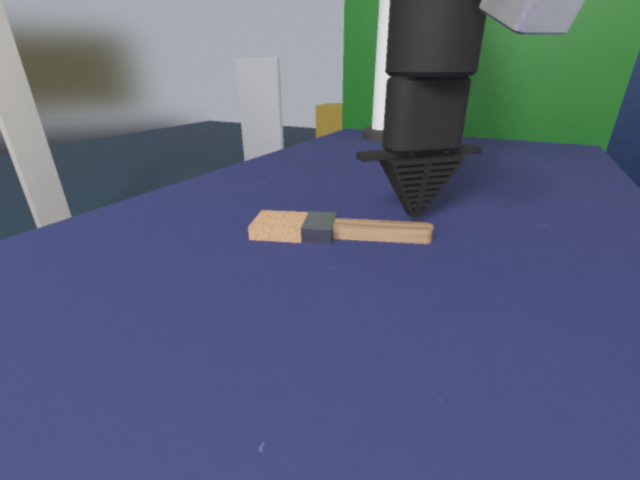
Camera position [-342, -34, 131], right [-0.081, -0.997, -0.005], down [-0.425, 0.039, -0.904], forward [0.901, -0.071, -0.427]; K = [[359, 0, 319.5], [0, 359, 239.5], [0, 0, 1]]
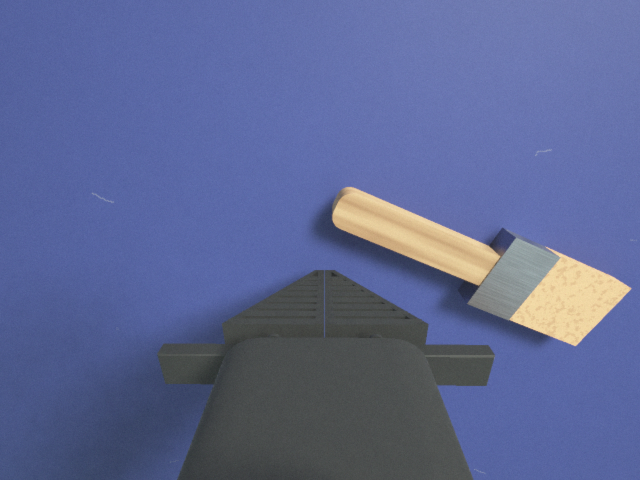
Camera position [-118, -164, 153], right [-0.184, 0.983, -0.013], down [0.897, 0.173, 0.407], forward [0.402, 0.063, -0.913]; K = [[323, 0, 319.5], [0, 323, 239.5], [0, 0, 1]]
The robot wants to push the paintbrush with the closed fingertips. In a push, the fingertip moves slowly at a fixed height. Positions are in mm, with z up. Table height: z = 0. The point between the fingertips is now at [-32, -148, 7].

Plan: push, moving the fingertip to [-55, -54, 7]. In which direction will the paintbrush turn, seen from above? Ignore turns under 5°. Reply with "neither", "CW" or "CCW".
neither
